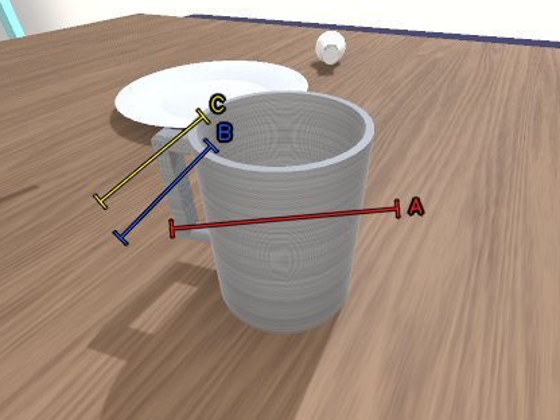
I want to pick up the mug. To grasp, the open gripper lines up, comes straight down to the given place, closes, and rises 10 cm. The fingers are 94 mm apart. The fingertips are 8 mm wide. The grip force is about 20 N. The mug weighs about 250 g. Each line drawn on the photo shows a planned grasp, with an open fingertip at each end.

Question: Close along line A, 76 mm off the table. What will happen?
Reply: It slips out as the fingers close.
